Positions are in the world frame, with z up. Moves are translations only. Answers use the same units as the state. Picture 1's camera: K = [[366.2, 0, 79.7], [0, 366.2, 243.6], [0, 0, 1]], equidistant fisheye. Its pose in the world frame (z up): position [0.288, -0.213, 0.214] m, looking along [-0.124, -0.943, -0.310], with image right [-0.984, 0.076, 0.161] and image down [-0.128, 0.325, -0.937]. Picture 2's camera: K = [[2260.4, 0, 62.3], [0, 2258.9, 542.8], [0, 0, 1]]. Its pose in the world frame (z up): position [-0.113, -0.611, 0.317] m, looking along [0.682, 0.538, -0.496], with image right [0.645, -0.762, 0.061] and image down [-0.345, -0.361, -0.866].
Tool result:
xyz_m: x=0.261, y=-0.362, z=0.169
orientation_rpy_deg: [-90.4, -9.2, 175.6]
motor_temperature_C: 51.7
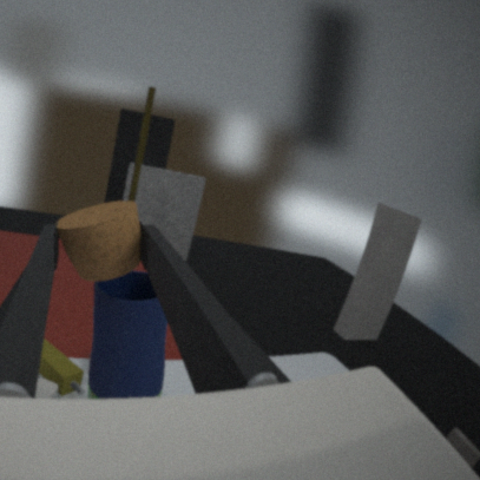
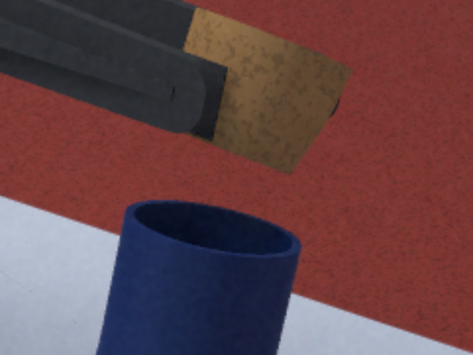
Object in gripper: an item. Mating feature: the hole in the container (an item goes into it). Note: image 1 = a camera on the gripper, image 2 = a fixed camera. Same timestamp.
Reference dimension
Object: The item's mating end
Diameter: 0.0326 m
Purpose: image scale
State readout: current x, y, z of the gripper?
x=0.261, y=-0.362, z=0.169
